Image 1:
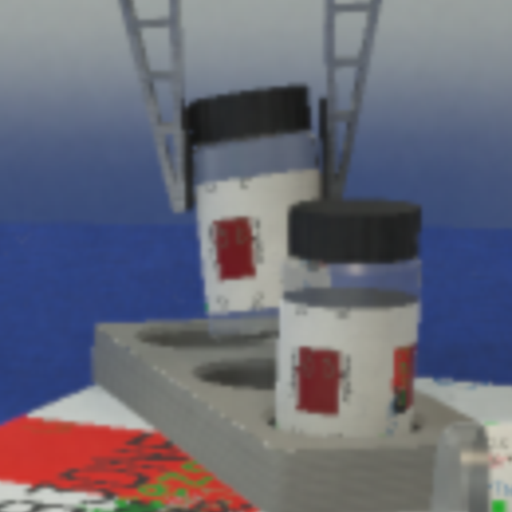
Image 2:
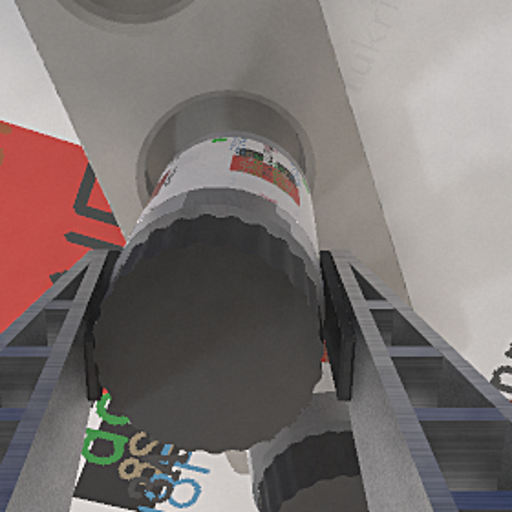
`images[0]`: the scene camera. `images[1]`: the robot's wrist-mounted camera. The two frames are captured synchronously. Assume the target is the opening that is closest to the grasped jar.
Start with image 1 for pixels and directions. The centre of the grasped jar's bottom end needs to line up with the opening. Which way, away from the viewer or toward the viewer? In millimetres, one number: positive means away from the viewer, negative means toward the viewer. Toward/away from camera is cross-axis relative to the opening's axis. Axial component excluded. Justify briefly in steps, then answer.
Image 1: leading end at (272, 334), opening at (267, 373)
Image 2: leading end at (234, 203), opening at (226, 176)
Let g be the gap along the axis, d the offset away from image 1's camera, and s the offset to the right in image 1
s ≈ 0.8 mm
In image 1 it looks 10.8 mm out along the axis: 0.98 g + 0.2 d = 10.8
In image 2 it looks 6.2 mm out along the axis: 0.41 g - 0.9 d + 0.16 s = 6.2
Solving: g = 11.3 mm, d = -1.6 mm
Answer: 1.6

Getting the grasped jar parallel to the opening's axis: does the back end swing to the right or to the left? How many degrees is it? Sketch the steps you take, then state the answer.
Leading end at (272, 334)
50 mm back along its center line: (254, 153)
If it were straight, that would be at (280, 152)
The difference has a component of 26.6 px to the left
At about 3.77 px/mm, that's 26.6 / 3.77 = 7.1 mm
Its back end leans asin(7.1 / 50) = 8° that way, so its leading end points to the right
Answer: Right, 8°

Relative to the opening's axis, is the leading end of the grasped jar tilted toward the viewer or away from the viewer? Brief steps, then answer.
If it were straight, the grasped jar would be seen about 79° from end-on
It's seen about 87° from end-on
Its back end leans 87 - 79 = 8° away from the viewer, so its leading end points toward the viewer
Answer: Toward

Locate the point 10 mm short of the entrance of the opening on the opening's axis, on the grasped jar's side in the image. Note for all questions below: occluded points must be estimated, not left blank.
(269, 338)

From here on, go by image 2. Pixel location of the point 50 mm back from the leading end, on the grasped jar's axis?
(216, 302)

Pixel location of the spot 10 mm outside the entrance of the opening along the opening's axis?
(230, 194)

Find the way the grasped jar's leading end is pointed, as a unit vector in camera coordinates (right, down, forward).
[0.07, -0.26, 0.96]

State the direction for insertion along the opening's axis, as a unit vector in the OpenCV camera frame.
[-0.07, -0.39, 0.92]

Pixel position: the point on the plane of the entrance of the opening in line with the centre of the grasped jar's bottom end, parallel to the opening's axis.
(229, 182)

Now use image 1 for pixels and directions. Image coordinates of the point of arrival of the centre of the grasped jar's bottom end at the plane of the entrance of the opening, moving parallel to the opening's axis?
(270, 375)
